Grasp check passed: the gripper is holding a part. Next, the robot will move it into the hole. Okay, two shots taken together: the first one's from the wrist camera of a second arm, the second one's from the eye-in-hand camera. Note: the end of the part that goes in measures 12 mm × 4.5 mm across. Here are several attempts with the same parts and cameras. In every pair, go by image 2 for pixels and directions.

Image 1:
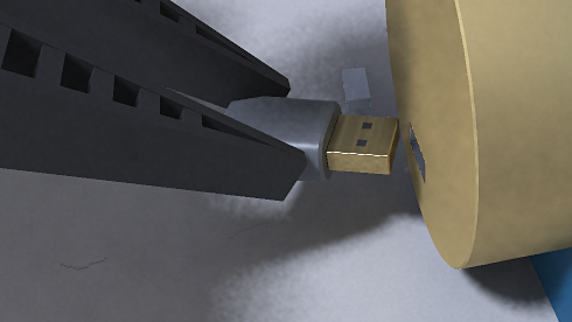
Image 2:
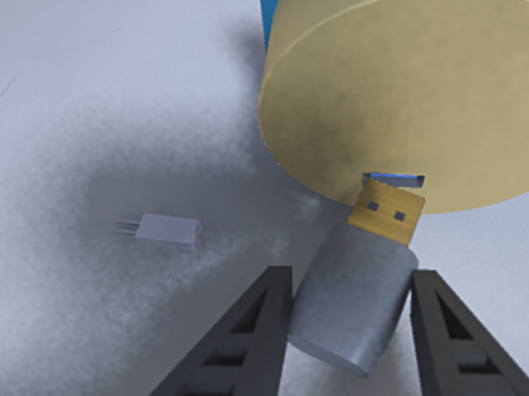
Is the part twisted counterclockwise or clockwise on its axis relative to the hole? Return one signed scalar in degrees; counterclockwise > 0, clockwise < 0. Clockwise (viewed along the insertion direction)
+2
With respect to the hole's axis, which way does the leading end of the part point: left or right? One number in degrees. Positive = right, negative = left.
+22
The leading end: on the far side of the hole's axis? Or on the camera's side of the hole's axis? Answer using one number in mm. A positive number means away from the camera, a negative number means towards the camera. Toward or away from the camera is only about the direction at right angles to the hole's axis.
-2
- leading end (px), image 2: (395, 193)

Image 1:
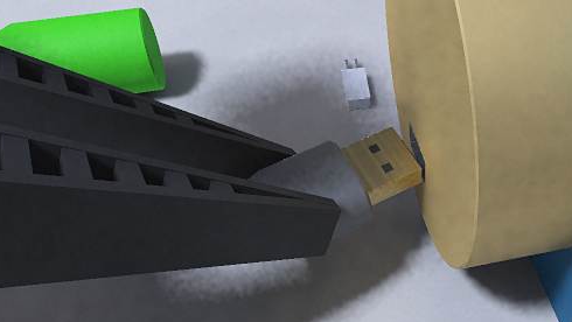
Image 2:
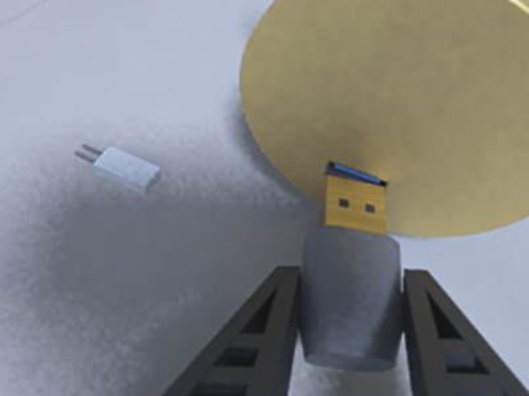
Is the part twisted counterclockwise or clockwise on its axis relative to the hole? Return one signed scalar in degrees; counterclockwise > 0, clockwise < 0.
-9
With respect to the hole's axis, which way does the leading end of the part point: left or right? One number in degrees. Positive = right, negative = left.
-15
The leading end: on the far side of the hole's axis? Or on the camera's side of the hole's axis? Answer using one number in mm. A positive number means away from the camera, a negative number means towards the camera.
0
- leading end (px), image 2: (353, 186)

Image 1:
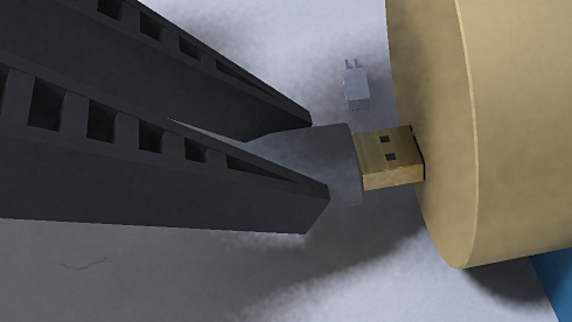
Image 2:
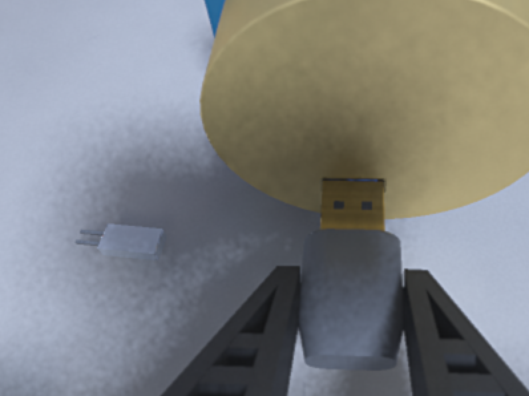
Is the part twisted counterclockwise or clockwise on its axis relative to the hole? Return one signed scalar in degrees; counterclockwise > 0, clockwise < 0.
0
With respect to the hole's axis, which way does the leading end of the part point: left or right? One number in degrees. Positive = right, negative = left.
0
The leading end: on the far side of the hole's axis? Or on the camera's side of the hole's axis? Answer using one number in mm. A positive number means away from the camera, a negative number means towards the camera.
0
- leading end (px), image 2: (353, 186)
